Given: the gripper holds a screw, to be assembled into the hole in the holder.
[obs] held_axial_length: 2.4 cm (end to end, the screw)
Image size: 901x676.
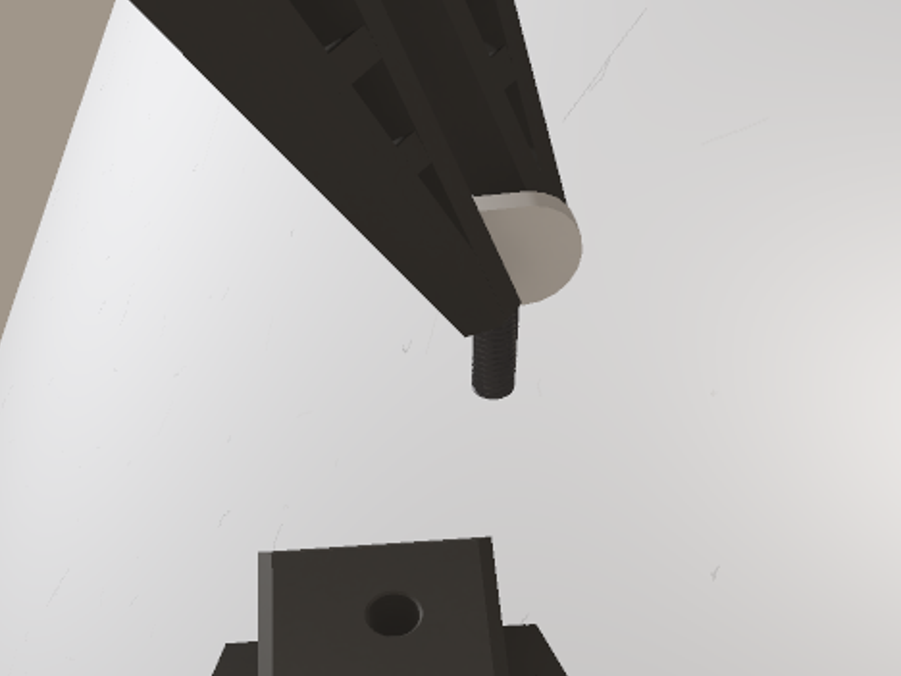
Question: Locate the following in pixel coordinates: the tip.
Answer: (493, 386)
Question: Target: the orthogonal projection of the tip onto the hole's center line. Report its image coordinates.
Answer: (391, 567)
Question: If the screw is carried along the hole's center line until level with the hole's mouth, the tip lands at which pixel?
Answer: (490, 436)
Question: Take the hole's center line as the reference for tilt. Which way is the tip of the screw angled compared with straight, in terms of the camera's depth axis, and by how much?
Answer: Toward the camera, 6°
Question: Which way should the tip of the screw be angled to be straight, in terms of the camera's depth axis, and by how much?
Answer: Away from the camera, 6°
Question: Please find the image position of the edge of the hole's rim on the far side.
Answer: (394, 592)
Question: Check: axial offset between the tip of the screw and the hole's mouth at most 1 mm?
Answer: No
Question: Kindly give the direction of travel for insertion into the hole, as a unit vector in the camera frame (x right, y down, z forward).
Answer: [0.10, 0.56, 0.82]
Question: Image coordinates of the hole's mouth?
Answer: (393, 613)
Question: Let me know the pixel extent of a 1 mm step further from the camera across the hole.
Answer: 7.4
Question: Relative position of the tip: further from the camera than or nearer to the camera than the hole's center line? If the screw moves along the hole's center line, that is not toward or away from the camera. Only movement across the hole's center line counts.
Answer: Further
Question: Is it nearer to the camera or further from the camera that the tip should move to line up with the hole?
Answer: Nearer
